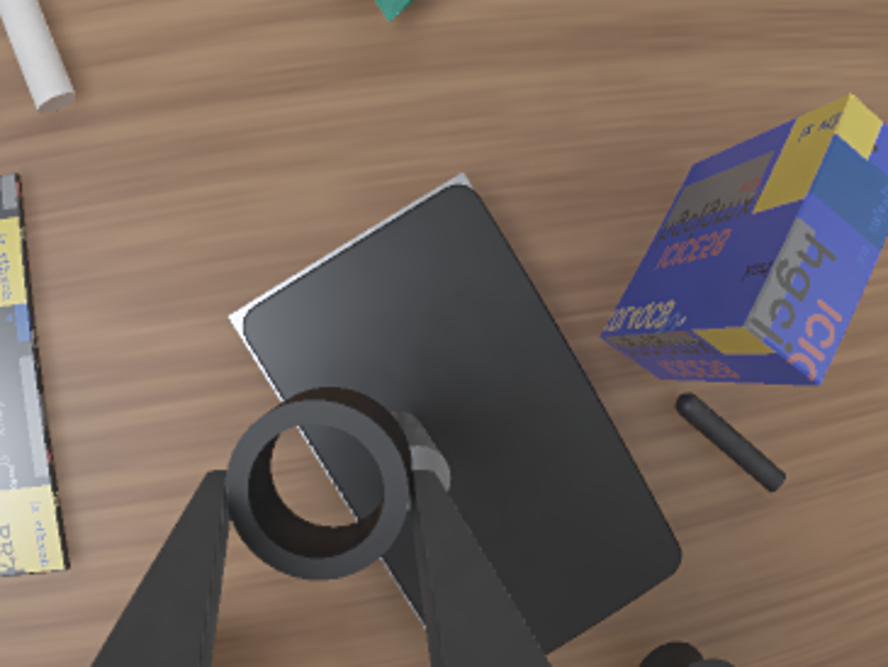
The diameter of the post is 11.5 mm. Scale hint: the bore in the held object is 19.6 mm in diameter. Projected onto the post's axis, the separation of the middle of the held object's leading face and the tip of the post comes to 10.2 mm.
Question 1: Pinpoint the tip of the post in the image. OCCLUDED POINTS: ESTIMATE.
[417, 478]
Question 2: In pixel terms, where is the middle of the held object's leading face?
[331, 467]
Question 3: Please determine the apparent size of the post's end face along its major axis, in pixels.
66 px
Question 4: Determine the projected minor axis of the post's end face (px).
64 px
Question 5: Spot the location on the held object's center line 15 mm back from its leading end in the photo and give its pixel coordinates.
[318, 487]
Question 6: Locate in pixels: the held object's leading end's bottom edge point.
[331, 546]
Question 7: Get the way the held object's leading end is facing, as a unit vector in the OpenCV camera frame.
[0.13, -0.08, 0.99]
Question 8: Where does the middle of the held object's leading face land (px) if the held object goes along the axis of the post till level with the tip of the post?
[331, 457]
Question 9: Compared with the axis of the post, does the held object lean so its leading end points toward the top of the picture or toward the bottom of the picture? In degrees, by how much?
up, 1.2°
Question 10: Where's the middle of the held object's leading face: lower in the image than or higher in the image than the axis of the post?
higher
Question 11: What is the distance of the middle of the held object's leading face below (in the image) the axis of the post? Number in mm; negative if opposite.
-3.7
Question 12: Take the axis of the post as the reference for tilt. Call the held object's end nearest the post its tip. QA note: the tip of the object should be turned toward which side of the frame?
Left
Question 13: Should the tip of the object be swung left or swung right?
It should be swung left.
